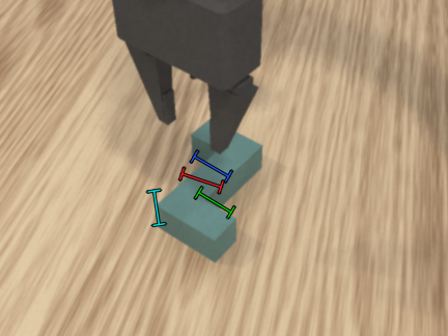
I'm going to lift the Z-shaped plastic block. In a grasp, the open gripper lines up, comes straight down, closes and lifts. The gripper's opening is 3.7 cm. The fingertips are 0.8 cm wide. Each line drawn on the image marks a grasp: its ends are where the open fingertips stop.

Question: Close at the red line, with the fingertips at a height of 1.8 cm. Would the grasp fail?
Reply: Yes.
